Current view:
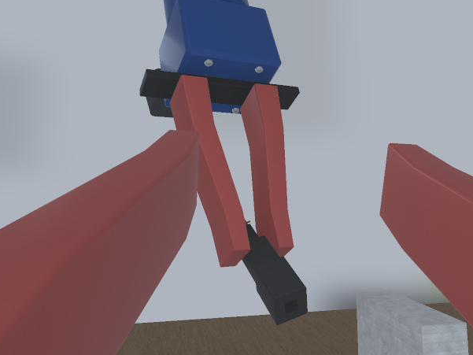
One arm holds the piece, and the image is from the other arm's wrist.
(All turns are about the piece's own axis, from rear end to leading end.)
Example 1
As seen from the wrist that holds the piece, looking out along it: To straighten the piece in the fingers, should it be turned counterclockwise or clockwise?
Counterclockwise
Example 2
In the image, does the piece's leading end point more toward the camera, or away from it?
Toward
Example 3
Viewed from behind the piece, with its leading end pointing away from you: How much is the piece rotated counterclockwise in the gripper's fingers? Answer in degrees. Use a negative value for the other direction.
-18
